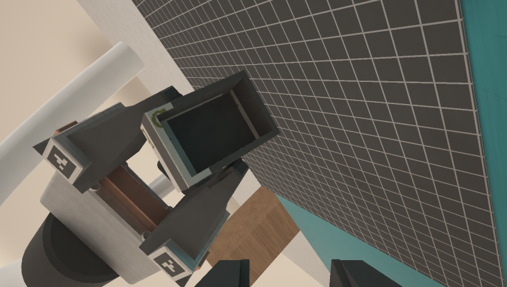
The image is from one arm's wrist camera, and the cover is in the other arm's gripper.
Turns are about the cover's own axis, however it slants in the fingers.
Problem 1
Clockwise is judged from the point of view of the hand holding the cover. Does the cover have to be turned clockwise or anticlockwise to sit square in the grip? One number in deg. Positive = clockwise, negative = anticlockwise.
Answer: 14
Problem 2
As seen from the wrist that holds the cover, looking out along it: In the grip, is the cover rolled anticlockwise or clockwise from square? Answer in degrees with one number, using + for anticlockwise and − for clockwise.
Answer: 14
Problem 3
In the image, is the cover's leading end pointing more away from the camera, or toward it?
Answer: toward
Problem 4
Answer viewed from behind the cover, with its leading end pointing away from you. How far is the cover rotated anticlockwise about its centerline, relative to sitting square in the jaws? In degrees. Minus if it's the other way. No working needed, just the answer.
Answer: 14
